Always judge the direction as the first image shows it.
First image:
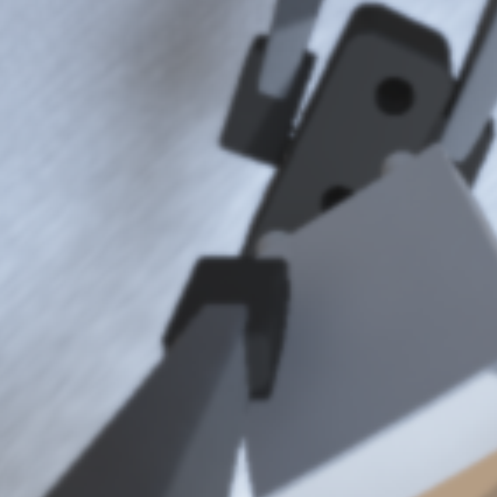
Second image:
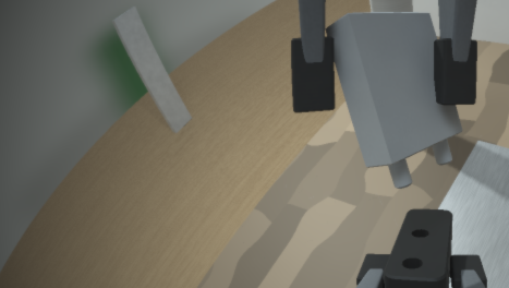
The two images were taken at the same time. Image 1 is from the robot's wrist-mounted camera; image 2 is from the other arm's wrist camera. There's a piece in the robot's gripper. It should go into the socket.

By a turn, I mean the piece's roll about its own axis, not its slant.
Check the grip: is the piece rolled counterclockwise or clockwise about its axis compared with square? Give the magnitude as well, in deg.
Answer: counterclockwise, 29°
